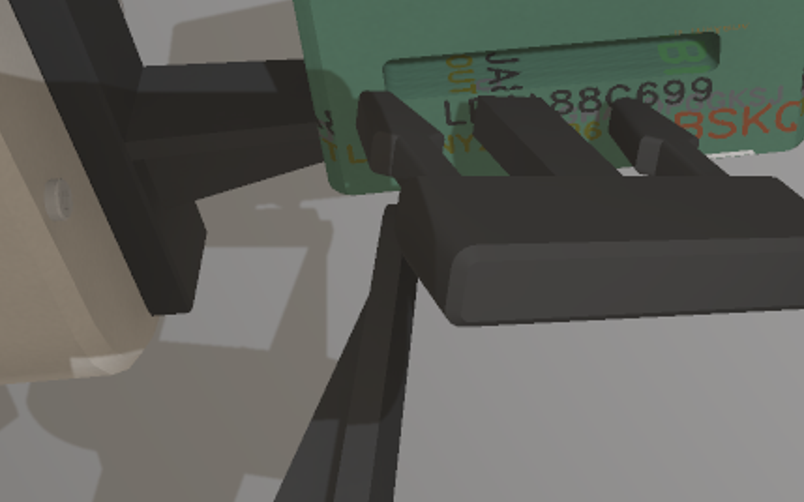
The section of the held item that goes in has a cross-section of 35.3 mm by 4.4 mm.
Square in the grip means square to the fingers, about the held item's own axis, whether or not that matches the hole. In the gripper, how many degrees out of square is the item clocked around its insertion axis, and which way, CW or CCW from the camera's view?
9.9° CW

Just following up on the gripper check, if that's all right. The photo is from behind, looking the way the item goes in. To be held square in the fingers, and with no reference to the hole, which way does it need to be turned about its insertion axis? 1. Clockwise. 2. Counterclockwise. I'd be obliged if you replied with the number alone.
2

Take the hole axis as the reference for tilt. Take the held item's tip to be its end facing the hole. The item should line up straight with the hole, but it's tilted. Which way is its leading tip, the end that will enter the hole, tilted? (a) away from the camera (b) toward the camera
a

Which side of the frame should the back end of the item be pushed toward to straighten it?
Left

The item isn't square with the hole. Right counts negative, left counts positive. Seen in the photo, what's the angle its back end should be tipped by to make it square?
17.7°

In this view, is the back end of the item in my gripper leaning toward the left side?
No

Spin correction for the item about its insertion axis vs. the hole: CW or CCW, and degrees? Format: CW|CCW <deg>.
CCW 16.8

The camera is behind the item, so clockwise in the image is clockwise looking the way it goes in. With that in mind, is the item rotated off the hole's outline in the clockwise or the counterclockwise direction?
It's rotated off in the clockwise direction.

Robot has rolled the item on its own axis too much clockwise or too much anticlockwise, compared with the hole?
clockwise

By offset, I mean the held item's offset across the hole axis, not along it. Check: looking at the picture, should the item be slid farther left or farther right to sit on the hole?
Farther right
